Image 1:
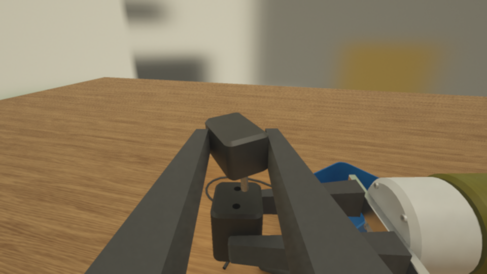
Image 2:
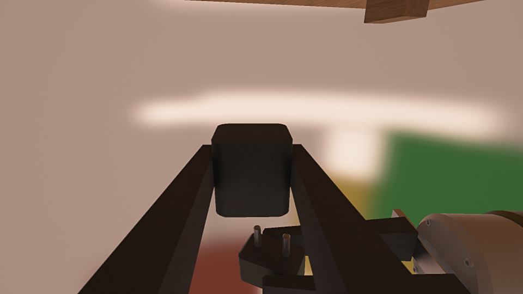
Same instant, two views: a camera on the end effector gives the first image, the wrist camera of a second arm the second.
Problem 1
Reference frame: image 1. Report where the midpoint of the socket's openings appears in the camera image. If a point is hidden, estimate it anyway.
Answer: x=236, y=197
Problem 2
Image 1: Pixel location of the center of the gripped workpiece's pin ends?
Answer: x=238, y=181
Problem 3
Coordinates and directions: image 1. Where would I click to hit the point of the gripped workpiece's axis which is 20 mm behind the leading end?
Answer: x=236, y=153
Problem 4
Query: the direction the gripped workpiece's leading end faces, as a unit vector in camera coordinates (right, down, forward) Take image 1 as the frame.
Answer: [0.06, 0.90, 0.44]
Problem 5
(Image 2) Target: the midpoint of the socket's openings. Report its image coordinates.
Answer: x=253, y=200
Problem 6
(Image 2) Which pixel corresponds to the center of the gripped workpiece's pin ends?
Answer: x=271, y=231
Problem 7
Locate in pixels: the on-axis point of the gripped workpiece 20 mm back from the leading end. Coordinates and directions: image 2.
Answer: x=272, y=255
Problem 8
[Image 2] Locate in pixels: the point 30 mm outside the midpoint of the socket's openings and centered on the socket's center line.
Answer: x=253, y=242
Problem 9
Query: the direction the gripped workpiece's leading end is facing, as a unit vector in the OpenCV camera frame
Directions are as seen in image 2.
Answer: [-0.04, -0.92, -0.40]
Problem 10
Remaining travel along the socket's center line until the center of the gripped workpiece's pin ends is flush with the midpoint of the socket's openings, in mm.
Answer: 21 mm
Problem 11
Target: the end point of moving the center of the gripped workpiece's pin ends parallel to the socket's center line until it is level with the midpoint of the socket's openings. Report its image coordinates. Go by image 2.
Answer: x=272, y=201
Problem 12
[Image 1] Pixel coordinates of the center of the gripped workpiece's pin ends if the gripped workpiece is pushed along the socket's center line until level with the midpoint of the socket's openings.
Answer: x=238, y=207
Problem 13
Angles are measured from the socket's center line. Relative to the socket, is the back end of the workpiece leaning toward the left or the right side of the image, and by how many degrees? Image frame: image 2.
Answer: Toward the right side, 2 degrees
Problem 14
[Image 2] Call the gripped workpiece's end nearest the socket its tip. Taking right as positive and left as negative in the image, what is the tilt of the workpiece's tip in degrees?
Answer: -2°
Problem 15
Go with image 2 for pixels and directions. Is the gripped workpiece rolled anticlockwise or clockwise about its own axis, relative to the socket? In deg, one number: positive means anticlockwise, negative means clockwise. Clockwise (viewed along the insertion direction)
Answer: 27
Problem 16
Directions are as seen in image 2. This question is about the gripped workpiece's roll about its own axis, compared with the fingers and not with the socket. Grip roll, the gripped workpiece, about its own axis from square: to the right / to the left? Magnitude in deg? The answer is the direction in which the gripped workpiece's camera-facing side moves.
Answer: 24° left
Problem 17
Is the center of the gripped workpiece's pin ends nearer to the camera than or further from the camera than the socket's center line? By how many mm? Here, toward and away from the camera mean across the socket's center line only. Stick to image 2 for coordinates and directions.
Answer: 1 mm nearer
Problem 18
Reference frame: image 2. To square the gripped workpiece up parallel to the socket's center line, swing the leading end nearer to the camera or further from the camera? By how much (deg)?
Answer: 3° further
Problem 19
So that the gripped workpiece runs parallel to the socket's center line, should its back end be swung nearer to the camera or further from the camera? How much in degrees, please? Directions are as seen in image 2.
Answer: 3° nearer
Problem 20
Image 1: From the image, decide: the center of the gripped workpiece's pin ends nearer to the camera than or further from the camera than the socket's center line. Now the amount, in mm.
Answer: 11 mm nearer
